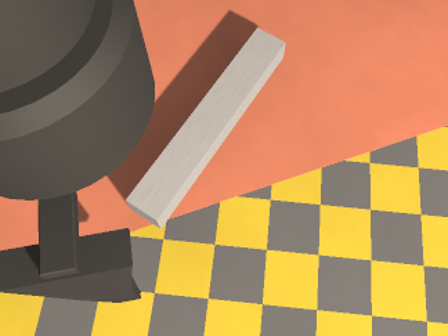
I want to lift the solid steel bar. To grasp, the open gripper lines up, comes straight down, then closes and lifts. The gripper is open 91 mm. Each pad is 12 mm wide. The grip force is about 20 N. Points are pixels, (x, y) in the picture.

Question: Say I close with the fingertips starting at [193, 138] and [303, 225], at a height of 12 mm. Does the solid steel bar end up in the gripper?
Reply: No
